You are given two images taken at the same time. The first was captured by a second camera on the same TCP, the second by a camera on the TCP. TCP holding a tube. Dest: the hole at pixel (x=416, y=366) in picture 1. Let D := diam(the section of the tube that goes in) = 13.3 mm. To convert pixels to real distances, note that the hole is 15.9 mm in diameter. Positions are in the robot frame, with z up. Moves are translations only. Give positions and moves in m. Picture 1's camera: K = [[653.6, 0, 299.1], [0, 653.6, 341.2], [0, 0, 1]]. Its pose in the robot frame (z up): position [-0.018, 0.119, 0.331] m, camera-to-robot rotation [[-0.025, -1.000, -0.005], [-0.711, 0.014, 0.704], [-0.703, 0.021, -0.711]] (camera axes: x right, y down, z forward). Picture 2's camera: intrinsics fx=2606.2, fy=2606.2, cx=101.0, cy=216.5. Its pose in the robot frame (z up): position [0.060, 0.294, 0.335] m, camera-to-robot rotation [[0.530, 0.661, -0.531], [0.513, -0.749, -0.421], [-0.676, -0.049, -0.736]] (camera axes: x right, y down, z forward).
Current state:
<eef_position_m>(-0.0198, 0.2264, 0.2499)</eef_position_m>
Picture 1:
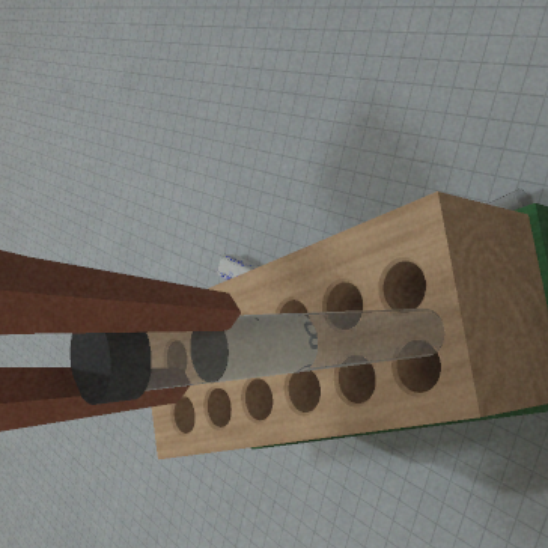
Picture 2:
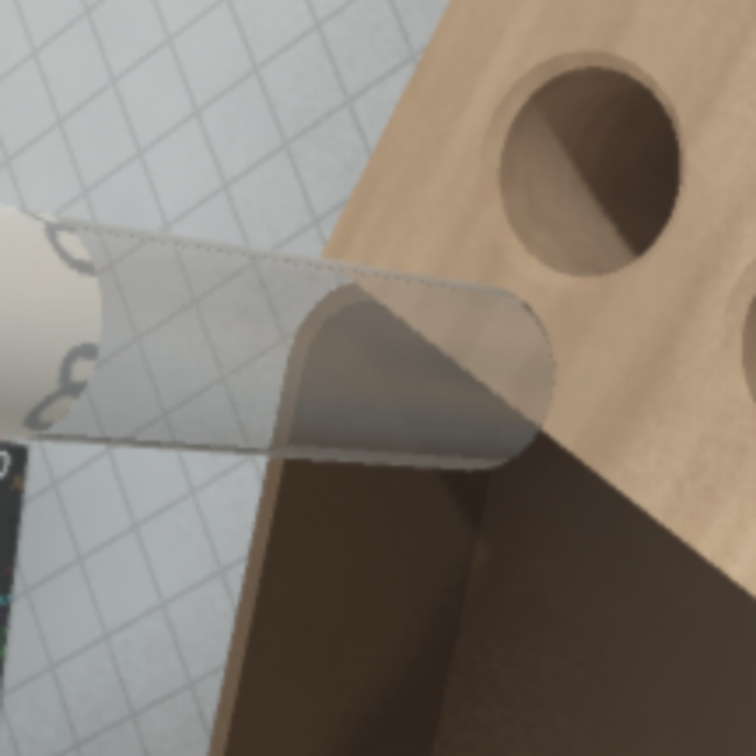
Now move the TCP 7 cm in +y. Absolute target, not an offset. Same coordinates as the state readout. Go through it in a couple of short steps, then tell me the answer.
Now at (-0.0198, 0.2264, 0.2499)
Move by (0.0000, 0.0700, 0.0000)
x: -0.0198 + 0.0000 = -0.0198
y: 0.2264 + 0.0700 = 0.2964
z: 0.2499 + 0.0000 = 0.2499
Answer: (-0.0198, 0.2964, 0.2499)
